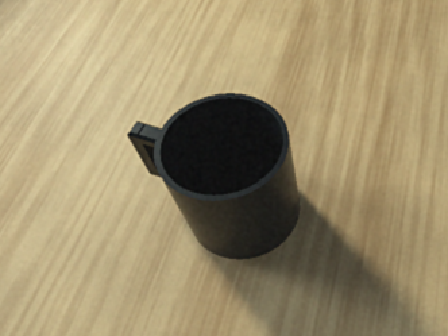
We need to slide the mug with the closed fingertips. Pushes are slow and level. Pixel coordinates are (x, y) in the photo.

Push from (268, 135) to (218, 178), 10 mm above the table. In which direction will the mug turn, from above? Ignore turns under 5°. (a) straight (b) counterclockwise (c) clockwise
b
